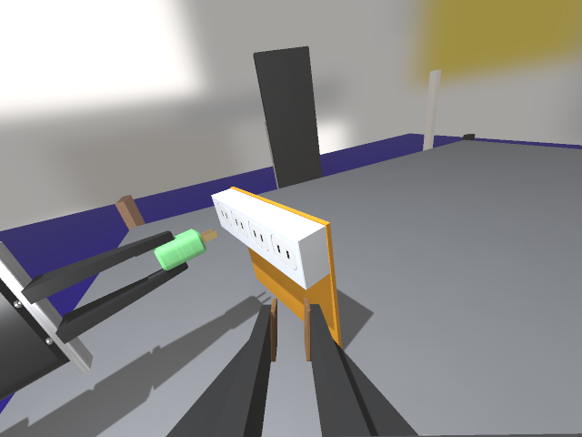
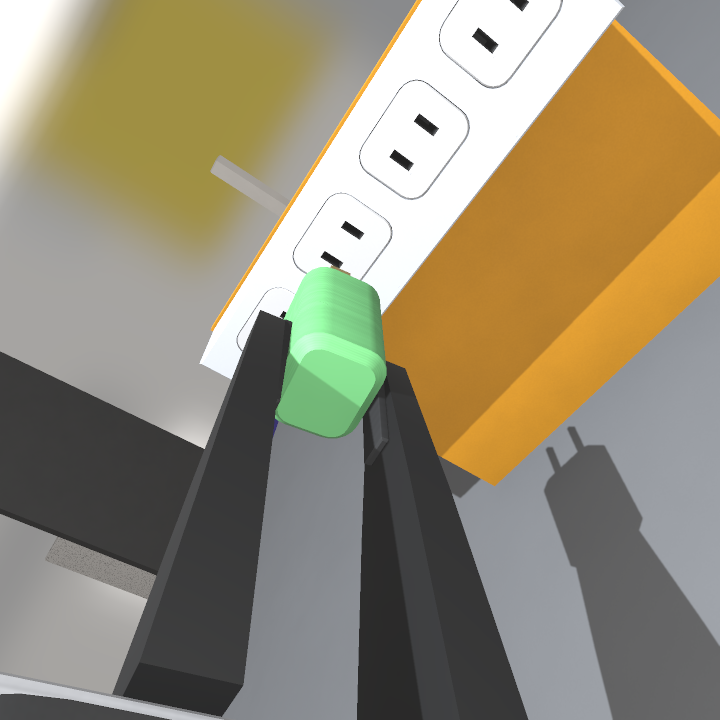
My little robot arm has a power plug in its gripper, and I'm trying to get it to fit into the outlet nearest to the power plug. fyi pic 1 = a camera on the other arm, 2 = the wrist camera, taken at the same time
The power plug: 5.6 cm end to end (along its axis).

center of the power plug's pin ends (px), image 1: (215, 232)
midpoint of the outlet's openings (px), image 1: (239, 223)
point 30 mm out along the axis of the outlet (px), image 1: (212, 235)
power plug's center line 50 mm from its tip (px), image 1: (164, 255)
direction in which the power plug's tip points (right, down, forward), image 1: [0.78, -0.41, 0.48]
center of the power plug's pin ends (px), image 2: (331, 288)
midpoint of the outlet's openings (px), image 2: (342, 245)
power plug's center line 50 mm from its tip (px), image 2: (326, 381)
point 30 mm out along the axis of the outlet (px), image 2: (339, 281)
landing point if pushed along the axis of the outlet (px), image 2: (334, 257)
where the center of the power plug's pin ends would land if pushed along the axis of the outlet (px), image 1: (237, 222)

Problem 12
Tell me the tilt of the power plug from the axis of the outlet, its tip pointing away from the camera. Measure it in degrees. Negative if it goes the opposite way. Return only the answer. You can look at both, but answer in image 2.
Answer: -1

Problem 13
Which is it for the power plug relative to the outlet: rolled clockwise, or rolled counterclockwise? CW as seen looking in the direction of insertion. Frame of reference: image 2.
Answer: counterclockwise

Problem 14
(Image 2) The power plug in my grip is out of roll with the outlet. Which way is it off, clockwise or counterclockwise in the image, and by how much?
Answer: Counterclockwise, by 8°.

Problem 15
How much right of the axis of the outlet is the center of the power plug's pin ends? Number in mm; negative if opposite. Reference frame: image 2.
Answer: -2.3

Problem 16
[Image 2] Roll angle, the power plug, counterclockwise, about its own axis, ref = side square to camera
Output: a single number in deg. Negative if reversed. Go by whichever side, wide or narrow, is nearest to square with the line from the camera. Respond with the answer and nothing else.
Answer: -22

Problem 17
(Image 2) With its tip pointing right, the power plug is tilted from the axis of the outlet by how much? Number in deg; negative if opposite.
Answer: -1

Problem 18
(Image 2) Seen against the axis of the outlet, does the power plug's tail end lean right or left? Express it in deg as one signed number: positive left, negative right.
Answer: -1

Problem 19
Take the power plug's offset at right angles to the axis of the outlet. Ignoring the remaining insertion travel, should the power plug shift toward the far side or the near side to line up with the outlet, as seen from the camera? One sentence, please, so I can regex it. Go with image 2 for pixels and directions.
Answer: It should shift toward the near side.

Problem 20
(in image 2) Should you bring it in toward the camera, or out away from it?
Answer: In toward the camera

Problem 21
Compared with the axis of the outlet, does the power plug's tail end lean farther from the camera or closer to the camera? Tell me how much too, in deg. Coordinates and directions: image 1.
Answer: farther, 1°

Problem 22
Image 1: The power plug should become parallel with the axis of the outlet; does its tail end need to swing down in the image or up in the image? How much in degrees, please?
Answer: up, 1°

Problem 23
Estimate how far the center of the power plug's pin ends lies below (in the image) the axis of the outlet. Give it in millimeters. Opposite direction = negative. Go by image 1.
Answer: -2.1
